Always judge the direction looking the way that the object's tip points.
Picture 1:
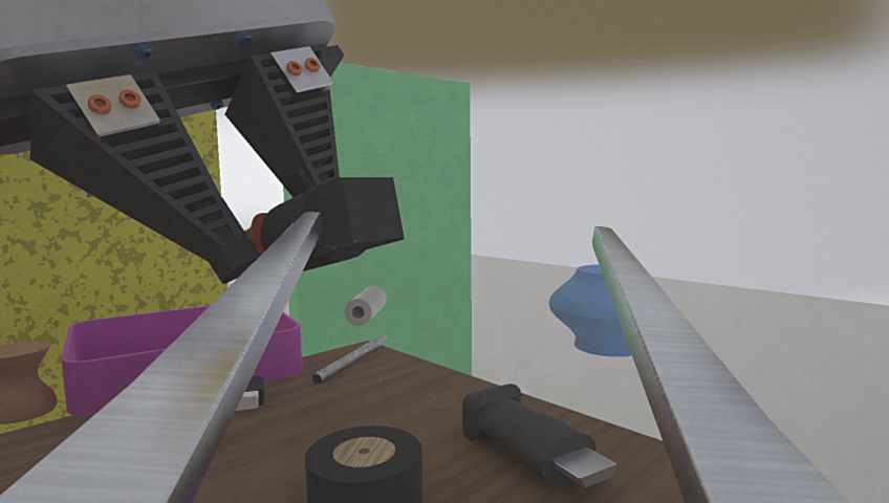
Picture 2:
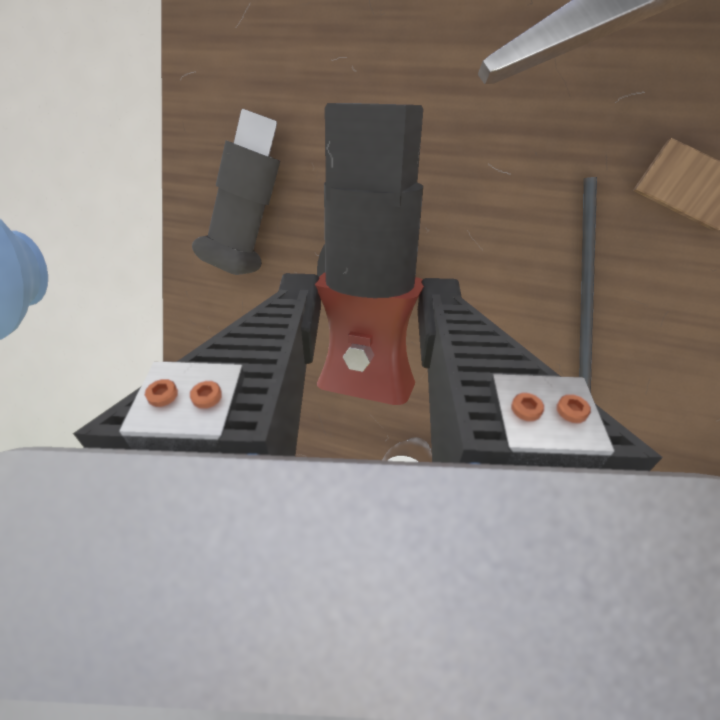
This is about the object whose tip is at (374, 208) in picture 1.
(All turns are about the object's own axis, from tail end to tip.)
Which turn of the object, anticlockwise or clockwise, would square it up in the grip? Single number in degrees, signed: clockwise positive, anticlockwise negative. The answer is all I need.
+17

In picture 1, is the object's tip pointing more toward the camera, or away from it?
toward

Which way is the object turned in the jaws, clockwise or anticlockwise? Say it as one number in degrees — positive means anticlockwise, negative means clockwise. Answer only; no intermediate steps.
+17
